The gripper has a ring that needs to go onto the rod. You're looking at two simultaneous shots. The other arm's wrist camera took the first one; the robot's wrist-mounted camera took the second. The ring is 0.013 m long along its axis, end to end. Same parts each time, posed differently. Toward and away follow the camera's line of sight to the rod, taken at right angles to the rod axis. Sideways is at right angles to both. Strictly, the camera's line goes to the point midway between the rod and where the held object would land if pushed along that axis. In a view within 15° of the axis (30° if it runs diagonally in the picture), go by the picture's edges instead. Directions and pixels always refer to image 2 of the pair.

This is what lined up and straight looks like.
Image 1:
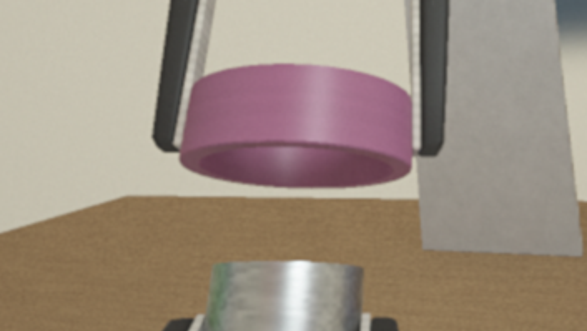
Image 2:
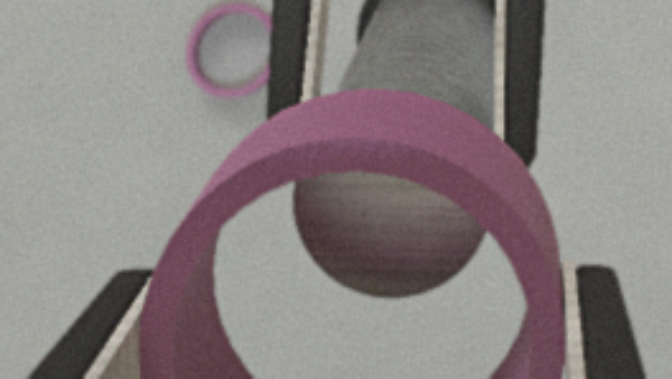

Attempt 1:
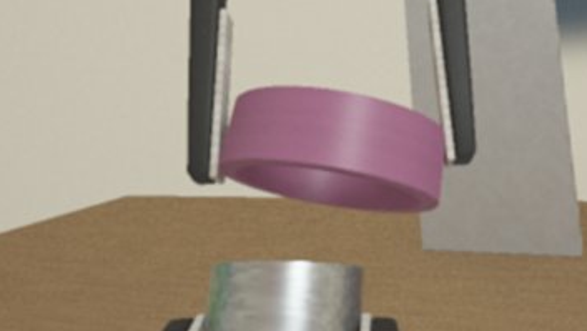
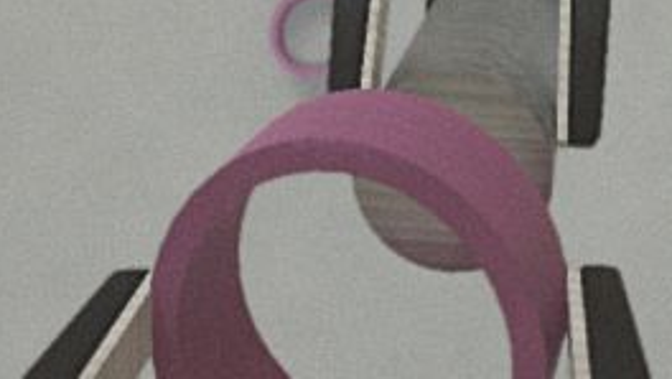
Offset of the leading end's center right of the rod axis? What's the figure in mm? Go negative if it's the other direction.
-3

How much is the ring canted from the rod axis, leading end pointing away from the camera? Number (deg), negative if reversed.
-3

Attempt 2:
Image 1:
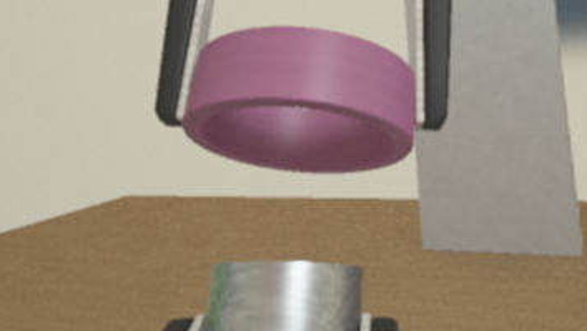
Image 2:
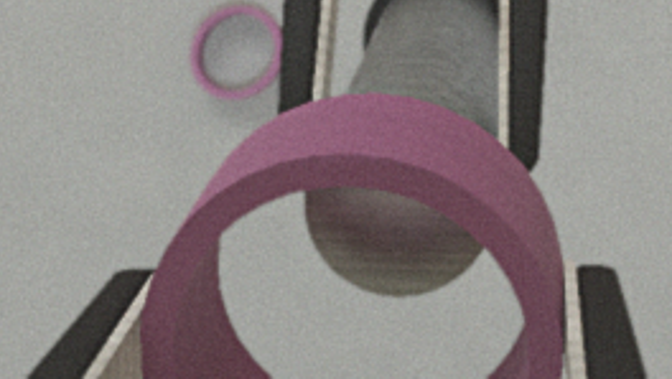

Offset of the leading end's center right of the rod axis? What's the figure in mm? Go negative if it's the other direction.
-1

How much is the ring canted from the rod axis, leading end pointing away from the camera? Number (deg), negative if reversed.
-5

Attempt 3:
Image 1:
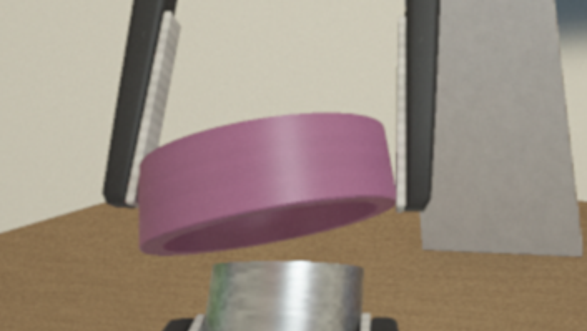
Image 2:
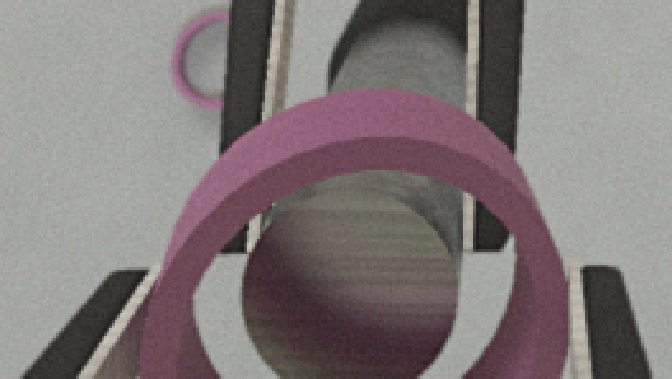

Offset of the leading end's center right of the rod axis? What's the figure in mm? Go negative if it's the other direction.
0

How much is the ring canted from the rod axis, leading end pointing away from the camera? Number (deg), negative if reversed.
4

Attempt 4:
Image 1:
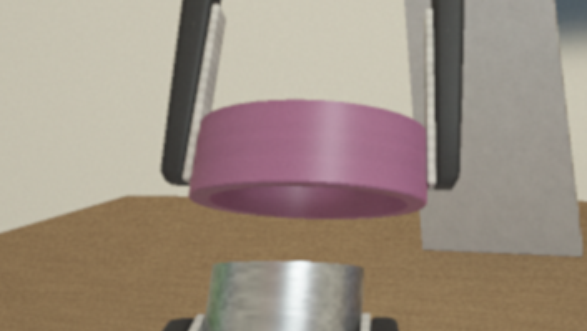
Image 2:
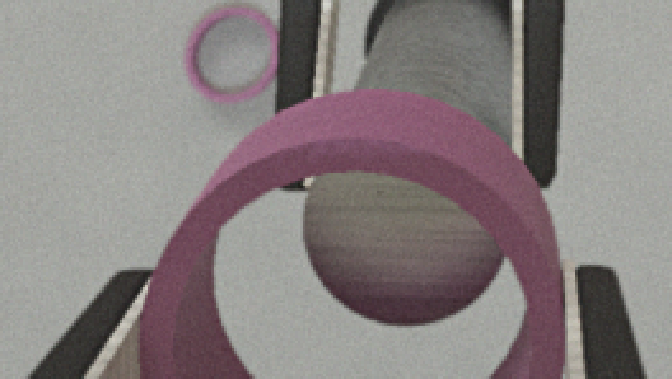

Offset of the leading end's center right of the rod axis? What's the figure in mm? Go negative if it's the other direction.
-3

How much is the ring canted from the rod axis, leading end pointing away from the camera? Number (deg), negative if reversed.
0
